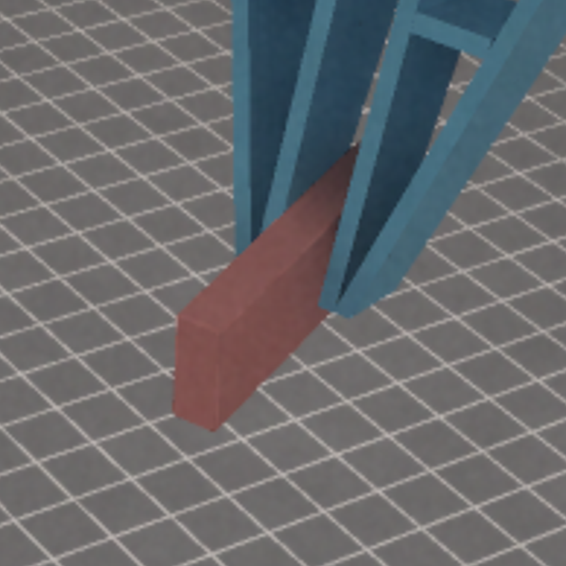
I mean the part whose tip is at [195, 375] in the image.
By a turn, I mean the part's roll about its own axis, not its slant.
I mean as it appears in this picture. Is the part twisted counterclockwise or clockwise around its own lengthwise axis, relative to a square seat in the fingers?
counterclockwise

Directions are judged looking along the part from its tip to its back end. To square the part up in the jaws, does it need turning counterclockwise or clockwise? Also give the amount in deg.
clockwise, 3.1 degrees
